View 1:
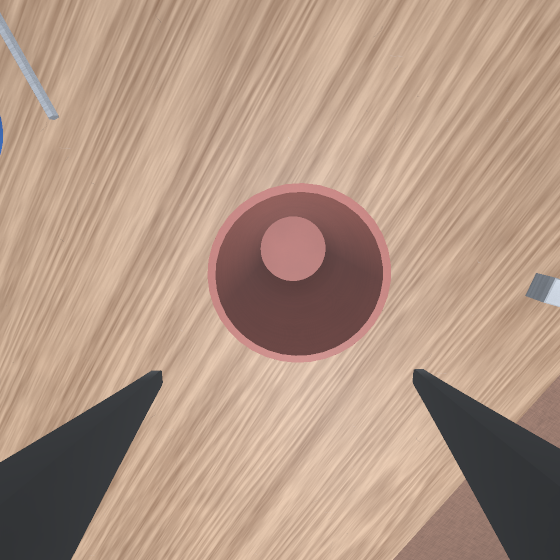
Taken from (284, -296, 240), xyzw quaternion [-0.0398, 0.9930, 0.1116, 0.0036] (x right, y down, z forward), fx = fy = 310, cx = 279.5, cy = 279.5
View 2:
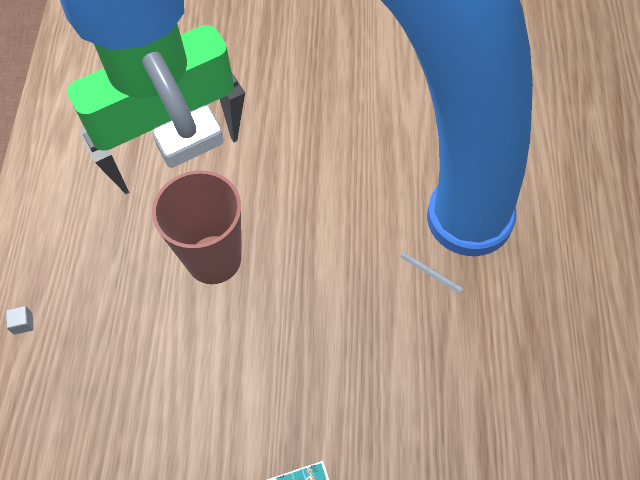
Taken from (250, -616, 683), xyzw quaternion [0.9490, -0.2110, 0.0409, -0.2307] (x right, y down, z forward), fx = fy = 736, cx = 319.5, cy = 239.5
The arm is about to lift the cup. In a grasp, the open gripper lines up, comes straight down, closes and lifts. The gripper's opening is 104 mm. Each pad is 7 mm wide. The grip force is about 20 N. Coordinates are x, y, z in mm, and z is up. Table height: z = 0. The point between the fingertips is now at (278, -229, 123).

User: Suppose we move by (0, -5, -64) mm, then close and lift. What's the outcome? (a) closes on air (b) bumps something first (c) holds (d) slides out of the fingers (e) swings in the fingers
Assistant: d

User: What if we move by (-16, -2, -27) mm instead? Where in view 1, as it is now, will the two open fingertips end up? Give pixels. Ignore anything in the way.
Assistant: (215, 347) and (424, 346)

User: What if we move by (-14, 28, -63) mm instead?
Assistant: (222, 365) and (387, 364)

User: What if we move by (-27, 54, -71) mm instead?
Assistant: (242, 397) and (396, 396)

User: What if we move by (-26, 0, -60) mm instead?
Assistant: (243, 327) and (416, 326)
